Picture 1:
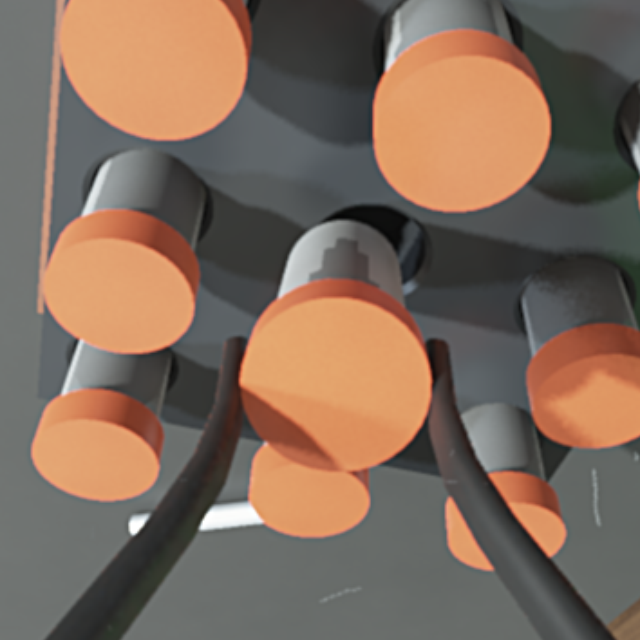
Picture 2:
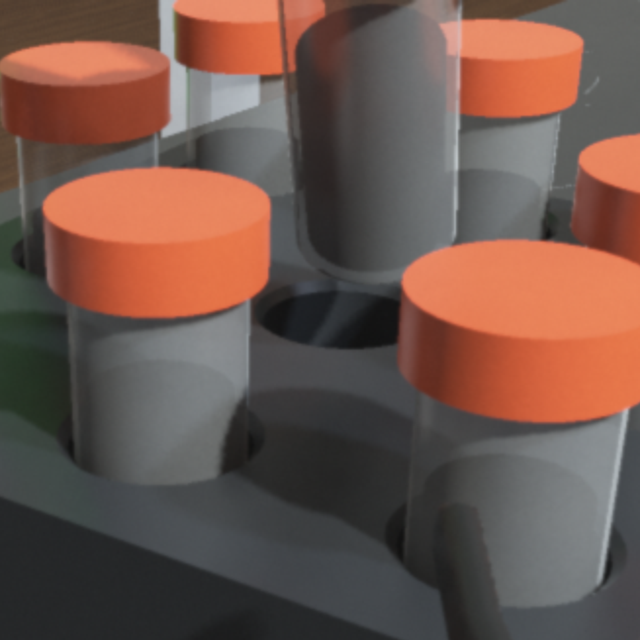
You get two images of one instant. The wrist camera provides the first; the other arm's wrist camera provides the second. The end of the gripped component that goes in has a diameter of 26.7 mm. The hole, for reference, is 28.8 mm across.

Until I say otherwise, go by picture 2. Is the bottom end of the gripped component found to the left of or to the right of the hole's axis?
right

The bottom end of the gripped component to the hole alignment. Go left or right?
left

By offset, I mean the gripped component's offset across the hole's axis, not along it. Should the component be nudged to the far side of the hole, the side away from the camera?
Yes

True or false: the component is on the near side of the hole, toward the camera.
True

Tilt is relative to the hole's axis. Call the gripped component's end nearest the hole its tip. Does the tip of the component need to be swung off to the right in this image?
No.

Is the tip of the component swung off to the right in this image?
Yes.

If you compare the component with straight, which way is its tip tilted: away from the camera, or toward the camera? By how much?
Away from the camera, 21 degrees

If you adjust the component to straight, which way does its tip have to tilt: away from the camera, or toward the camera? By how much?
Toward the camera, 21 degrees
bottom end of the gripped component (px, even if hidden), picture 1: [343, 275]
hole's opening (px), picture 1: [369, 255]
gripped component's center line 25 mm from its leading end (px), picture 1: [341, 309]
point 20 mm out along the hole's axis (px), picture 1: [370, 306]
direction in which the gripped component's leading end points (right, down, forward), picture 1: [0.03, -0.37, 0.93]
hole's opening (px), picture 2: [343, 312]
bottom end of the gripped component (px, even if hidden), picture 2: [375, 234]
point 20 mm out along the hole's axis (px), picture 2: [348, 204]
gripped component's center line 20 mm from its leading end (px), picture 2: [372, 136]
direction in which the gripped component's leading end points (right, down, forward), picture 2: [0.13, 0.62, 0.78]
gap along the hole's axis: 18.1 mm
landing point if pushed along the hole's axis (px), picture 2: [369, 333]
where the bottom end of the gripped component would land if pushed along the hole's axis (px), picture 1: [344, 230]
